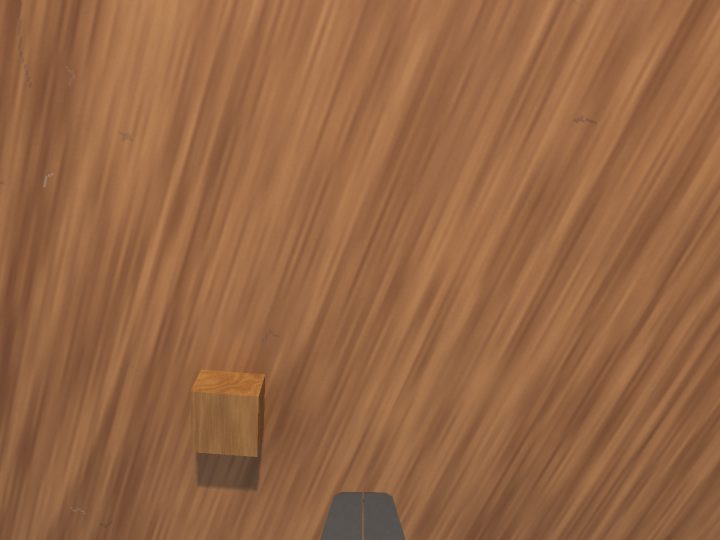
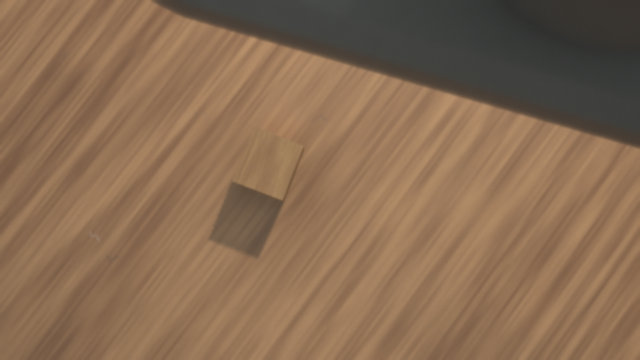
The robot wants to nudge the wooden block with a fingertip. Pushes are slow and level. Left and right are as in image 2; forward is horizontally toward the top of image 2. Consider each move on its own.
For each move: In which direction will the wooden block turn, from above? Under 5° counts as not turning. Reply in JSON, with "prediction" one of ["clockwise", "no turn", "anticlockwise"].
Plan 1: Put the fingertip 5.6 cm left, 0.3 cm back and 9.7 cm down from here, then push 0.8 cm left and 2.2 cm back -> {"prediction": "anticlockwise"}
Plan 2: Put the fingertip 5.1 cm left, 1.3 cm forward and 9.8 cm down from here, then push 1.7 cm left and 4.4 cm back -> {"prediction": "anticlockwise"}
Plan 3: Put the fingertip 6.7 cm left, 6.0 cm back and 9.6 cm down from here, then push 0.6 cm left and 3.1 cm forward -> {"prediction": "clockwise"}
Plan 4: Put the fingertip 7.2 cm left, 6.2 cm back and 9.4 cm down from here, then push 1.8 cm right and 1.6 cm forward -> {"prediction": "anticlockwise"}
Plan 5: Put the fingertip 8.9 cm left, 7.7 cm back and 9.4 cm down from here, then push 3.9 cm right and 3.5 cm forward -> {"prediction": "anticlockwise"}
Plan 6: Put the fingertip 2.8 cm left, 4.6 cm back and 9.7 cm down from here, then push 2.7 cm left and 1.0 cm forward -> {"prediction": "no turn"}
